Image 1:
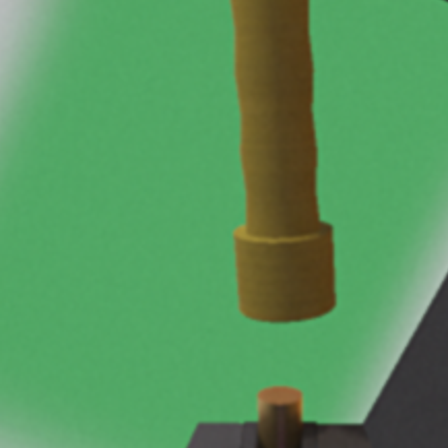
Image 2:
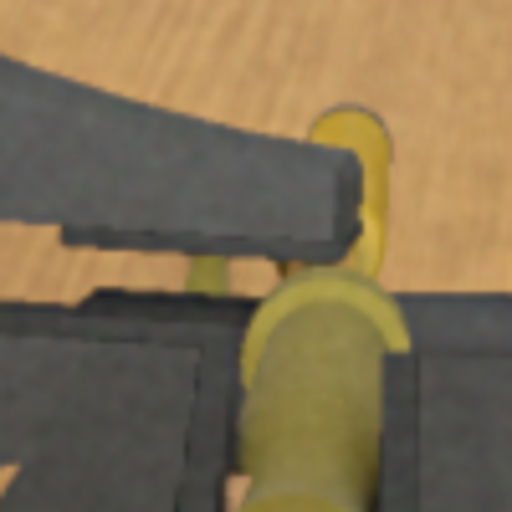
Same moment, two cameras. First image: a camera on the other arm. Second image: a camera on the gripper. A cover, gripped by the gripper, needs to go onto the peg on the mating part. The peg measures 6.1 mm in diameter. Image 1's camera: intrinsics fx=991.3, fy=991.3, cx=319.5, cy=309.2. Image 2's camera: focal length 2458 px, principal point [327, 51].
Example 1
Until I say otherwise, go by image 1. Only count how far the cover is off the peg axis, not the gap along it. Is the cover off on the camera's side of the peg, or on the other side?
the other side
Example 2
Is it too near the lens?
No
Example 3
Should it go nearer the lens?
Yes
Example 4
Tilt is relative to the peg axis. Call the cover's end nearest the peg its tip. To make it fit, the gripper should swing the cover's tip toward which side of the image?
Left
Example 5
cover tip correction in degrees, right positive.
-3
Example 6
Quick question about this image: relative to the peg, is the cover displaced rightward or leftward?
It's displaced rightward.
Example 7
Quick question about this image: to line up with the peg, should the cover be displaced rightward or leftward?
It should be displaced leftward.
